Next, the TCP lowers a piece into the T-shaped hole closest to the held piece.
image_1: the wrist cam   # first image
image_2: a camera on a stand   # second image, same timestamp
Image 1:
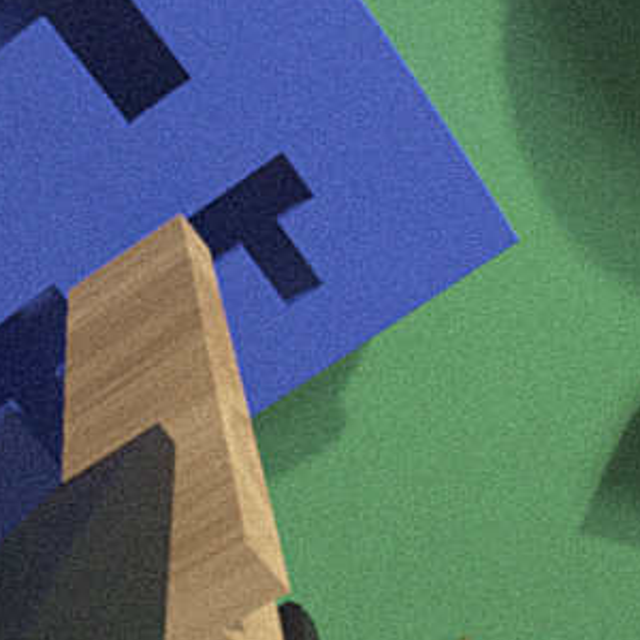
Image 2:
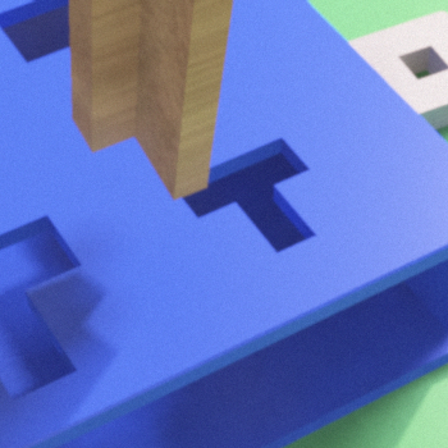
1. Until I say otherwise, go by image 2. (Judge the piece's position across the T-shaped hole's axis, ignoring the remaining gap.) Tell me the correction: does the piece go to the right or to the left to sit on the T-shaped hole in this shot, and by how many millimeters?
To the right, 16.1 millimeters
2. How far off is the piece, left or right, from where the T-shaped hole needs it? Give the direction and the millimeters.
16.1 mm left
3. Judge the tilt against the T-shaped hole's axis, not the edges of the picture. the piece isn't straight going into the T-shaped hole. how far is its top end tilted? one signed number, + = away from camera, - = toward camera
-10°
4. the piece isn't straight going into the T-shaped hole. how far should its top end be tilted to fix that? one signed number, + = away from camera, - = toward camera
+10°
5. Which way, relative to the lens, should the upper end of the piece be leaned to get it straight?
Away from the lens
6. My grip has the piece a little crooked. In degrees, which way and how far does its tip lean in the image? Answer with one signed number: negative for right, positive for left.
5°
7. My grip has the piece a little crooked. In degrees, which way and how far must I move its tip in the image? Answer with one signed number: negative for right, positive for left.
-5°
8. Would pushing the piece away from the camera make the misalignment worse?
No
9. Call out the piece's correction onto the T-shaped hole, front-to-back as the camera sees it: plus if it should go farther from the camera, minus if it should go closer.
+3.0 mm
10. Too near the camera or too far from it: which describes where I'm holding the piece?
Too near the camera.
